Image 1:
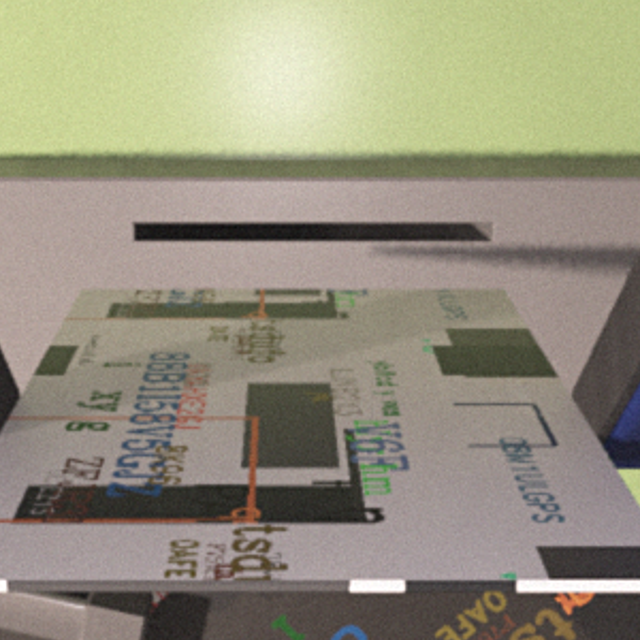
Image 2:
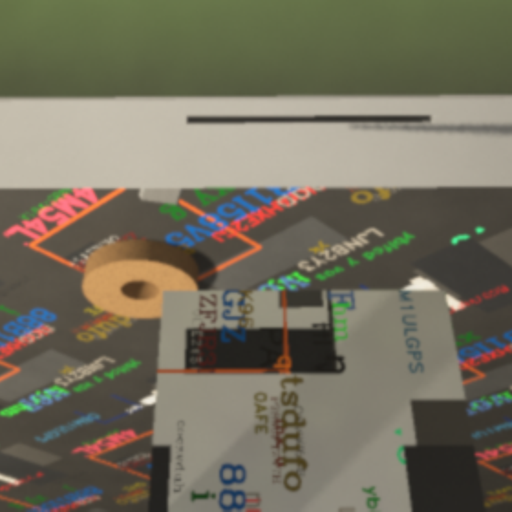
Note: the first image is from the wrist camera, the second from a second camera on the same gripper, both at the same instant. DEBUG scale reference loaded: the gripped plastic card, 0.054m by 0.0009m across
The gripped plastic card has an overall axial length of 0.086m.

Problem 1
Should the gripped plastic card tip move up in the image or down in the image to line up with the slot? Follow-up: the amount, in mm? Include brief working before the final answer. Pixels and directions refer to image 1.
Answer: Tip at (292, 292), slot at (313, 232)
Gap along the axis ≈ 39.2 mm
Pushed straight in, it lands at (290, 253)
Its miss has a component of 20.9 px down in the image
Scale that way ≈ 7.03 px/mm
Offset = 20.9 / 7.03 = 3.0 mm
Answer: Up, 3.0 mm
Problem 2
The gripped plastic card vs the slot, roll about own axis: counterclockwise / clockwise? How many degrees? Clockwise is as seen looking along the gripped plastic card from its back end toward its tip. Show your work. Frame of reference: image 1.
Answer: Across its tip, its midline runs from (93, 292) to (492, 292)
Matched to the slot, that would run from (93, 292) to (492, 292)
So it's rolled about 0°
Answer: 0 deg
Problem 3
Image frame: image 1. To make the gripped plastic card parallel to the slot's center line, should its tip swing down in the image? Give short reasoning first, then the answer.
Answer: Tip at (292, 292)
50 mm back along its center line: (296, 419)
If it were straight, that would be at (296, 376)
The difference has a component of 43.6 px down in the image
At about 10.98 px/mm, that's 43.6 / 10.98 = 4.0 mm
Its back end leans asin(4.0 / 50) = 5° that way, so its tip points up in the image
Answer: Yes
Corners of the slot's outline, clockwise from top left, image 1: (133, 223), (493, 223), (492, 240), (134, 240)
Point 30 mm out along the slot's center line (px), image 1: (318, 257)
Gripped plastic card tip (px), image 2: (303, 290)
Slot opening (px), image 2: (309, 119)
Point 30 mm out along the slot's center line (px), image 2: (319, 239)
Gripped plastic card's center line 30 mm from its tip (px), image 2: (313, 469)
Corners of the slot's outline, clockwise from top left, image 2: (187, 116), (433, 115), (431, 122), (187, 123)
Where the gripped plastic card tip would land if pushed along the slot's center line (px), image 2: (293, 128)
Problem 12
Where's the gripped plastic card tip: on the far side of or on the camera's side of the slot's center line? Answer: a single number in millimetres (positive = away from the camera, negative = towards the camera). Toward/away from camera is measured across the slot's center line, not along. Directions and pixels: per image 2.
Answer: 2.7
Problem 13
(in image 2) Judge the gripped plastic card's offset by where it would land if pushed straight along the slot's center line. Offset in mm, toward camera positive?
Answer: -2.7 mm
